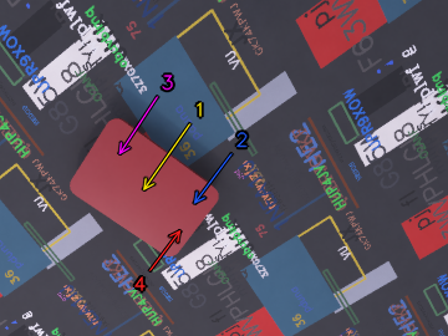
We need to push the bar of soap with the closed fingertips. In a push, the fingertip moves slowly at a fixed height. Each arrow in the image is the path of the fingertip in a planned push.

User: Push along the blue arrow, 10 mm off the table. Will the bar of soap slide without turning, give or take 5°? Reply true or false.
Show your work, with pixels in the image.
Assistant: The push goes from (231, 153) to (194, 202).
In the image, it goes mostly down.
The center of mass is at (144, 188).
The push's line passes right of the center of mass.
Pushing down, right of the center of mass, turns it clockwise.
Answer: false
